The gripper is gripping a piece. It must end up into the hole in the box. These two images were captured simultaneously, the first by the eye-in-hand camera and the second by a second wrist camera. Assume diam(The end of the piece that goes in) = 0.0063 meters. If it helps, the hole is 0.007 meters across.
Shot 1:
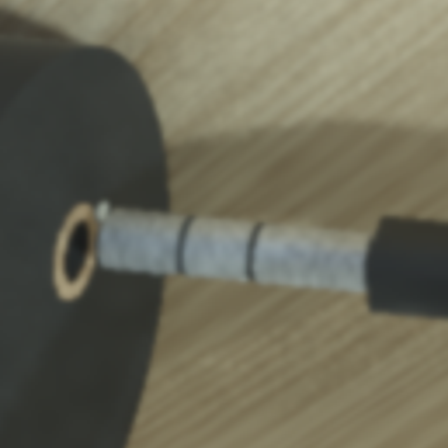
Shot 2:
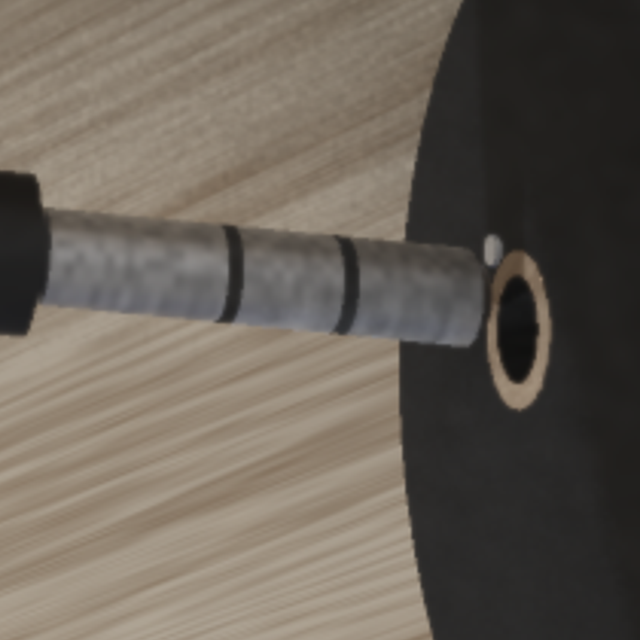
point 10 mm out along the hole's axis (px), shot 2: (365, 314)

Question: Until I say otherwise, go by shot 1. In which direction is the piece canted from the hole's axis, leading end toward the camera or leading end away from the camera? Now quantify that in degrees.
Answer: 0 degrees

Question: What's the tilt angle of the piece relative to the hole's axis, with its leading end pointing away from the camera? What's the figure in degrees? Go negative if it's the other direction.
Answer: 0
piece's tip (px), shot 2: (479, 298)

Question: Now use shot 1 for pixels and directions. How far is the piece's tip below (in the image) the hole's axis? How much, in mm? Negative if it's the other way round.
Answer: -2

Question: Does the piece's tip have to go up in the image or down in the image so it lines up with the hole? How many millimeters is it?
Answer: down, 2 mm
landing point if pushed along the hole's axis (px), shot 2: (508, 301)
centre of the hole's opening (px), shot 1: (76, 251)
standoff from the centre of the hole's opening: 2 mm
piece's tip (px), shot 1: (103, 237)
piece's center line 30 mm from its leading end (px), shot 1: (377, 263)
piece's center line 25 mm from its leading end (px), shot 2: (102, 261)
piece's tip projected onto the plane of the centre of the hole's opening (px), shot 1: (85, 235)
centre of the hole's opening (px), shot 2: (517, 329)

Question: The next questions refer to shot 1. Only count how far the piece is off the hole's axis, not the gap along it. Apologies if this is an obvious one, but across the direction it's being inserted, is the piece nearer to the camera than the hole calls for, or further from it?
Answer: further
